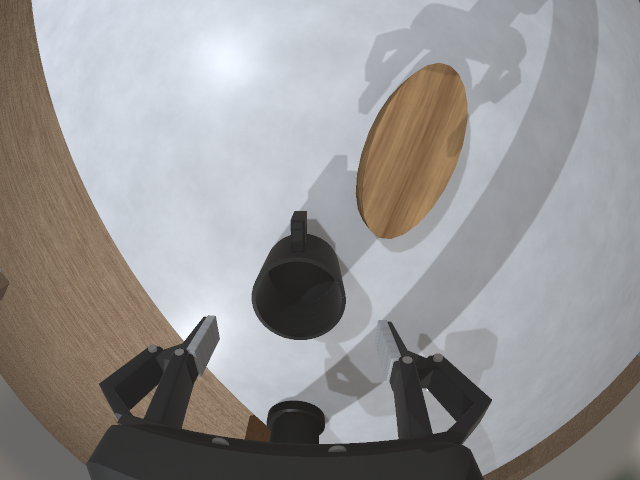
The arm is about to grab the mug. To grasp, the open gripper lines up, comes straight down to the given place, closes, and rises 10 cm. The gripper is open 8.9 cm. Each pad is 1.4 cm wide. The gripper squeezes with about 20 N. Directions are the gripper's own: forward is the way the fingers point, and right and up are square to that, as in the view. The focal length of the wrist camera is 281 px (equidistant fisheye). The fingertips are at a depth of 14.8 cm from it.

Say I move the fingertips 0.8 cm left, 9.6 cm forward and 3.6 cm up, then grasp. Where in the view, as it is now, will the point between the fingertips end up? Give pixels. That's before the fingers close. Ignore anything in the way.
(293, 226)

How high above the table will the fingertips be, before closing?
6.2 cm

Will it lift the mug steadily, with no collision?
No.

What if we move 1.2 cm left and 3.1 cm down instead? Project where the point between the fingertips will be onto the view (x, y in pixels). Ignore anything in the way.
(277, 371)

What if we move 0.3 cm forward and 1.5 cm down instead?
(296, 349)
